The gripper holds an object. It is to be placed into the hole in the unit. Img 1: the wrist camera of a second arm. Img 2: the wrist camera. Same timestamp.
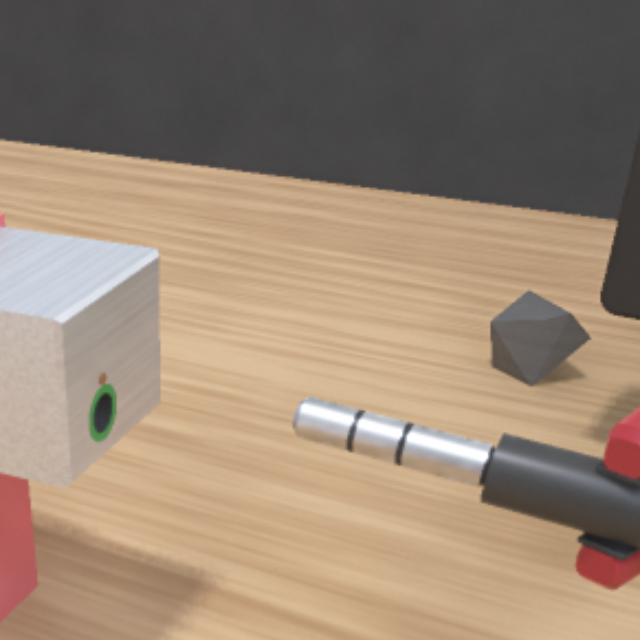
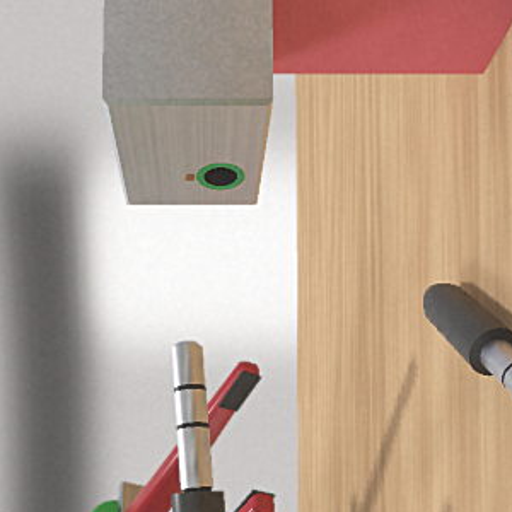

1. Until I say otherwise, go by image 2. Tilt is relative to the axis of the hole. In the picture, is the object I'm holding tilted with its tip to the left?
Yes
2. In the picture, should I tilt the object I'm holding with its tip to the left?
No
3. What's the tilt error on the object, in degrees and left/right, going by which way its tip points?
4° left
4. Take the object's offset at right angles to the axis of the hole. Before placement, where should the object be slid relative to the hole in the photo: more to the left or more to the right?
It should be slid more to the right.
